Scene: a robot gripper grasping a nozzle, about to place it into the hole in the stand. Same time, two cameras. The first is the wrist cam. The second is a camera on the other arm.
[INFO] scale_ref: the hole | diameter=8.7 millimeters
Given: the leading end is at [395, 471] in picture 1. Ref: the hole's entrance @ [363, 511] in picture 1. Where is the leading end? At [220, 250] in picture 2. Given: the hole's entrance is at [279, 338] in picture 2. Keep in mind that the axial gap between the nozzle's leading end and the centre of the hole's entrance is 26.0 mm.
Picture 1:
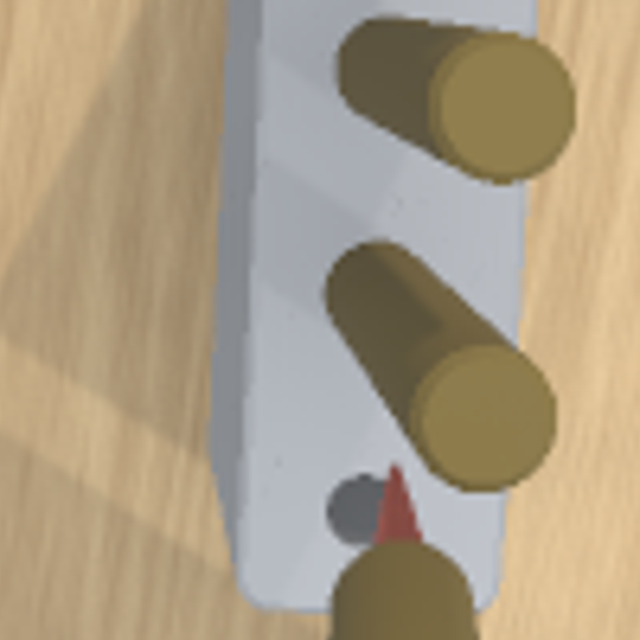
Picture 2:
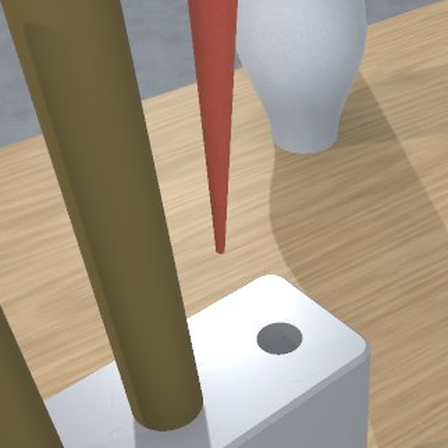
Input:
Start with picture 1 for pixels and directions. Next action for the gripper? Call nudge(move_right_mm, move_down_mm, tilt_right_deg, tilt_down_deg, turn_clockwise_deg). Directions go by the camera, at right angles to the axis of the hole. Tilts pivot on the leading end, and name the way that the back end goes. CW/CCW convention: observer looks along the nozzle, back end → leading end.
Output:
nudge(-0.2, 10.2, 6, -2, 0)
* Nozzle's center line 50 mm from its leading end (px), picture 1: [402, 613]
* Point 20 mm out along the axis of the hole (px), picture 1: [383, 552]
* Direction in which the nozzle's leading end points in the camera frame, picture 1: [0.17, -0.21, 0.96]
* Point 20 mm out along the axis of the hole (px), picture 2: [272, 253]
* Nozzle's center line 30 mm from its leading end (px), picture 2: [214, 70]
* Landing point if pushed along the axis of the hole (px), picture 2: [237, 365]
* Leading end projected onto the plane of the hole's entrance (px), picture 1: [368, 424]
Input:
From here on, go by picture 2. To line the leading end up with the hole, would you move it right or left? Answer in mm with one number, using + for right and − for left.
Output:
+8.3
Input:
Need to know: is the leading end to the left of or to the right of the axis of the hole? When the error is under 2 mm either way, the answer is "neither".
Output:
Left
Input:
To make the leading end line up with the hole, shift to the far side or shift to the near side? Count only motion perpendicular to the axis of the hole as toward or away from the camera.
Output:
Far side
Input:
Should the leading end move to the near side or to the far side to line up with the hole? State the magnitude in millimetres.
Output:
Far side, 5.9 mm
